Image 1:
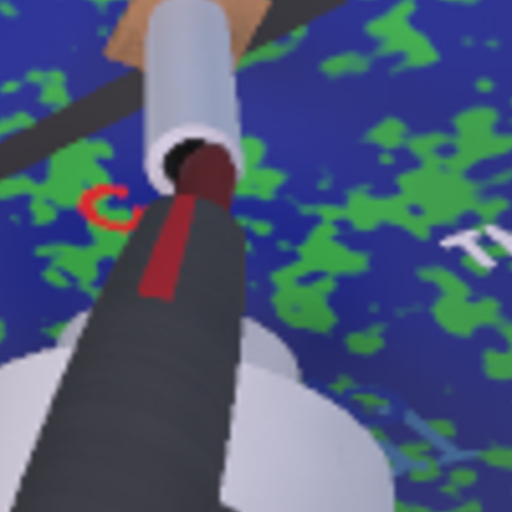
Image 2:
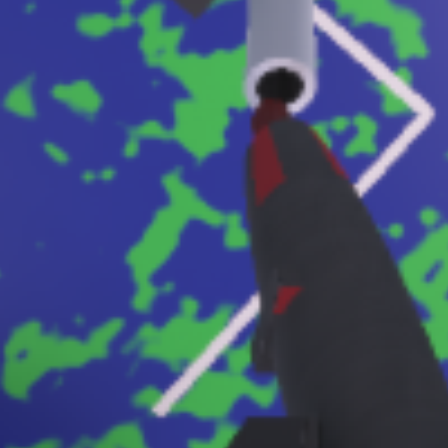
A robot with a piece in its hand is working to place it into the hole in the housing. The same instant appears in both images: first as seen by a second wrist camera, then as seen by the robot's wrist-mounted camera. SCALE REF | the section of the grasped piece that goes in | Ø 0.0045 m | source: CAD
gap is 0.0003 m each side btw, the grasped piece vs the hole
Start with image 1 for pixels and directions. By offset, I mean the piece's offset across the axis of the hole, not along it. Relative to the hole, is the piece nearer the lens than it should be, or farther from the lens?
Nearer

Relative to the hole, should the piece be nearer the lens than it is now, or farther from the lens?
Farther

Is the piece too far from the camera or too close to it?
Too close to the camera, by 1.8 mm.

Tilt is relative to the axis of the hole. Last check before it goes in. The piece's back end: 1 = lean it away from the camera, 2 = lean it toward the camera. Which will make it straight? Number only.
2

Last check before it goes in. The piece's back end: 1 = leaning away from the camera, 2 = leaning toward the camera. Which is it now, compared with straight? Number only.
1

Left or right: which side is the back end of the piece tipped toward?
Left

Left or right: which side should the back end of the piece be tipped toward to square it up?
Right

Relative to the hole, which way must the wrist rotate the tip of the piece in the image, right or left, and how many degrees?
Left, 14 degrees

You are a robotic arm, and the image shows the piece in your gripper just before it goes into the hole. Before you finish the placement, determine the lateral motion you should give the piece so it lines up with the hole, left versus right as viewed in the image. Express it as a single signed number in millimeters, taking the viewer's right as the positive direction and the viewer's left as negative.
-1.7 mm

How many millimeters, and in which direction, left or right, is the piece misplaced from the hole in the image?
1.7 mm, right
